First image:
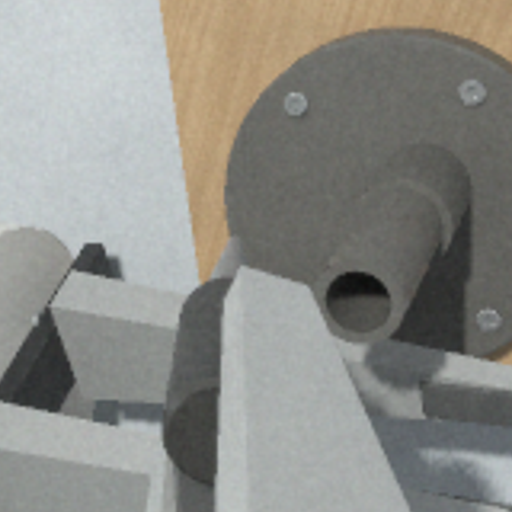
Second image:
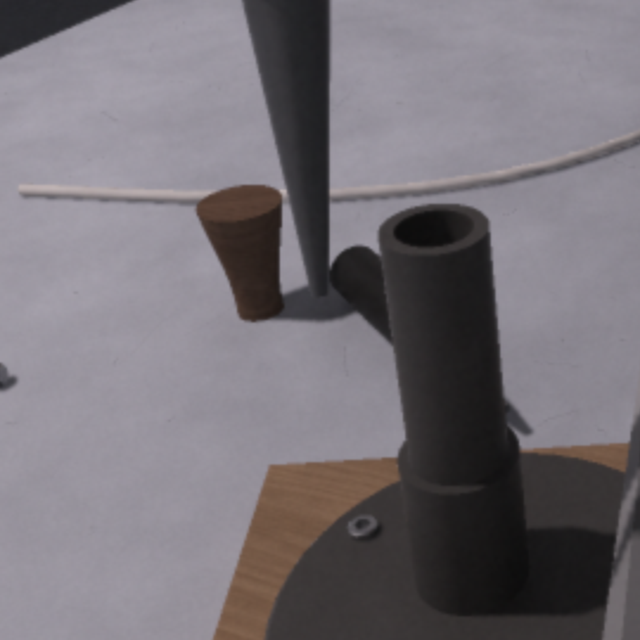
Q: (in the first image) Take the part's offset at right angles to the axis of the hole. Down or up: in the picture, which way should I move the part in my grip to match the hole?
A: down
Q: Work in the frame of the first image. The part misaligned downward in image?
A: No
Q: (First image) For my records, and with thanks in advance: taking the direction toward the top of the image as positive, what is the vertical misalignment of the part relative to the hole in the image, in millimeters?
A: +9.6 mm
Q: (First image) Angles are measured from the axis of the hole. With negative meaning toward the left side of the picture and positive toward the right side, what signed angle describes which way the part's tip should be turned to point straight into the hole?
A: +15.3°
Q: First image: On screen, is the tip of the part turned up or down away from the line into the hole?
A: down
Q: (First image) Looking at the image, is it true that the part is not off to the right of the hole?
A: Yes
